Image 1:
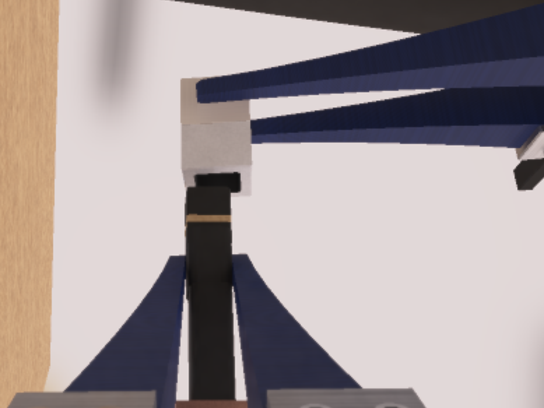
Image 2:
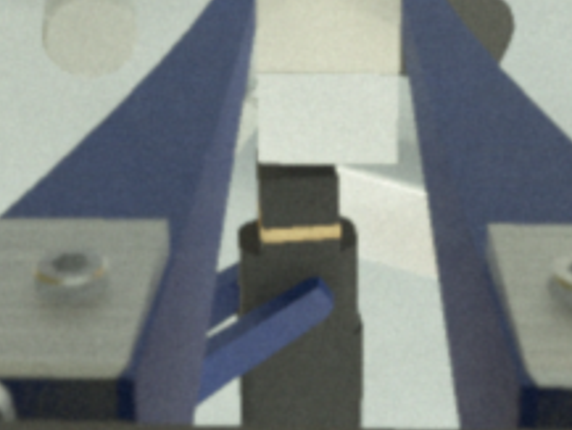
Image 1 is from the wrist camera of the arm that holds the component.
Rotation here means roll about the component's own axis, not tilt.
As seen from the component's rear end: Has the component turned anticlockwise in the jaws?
No

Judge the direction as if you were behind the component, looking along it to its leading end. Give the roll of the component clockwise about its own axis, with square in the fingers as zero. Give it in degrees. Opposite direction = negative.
5

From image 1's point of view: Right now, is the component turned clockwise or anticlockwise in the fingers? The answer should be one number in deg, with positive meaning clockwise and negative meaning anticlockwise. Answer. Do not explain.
5
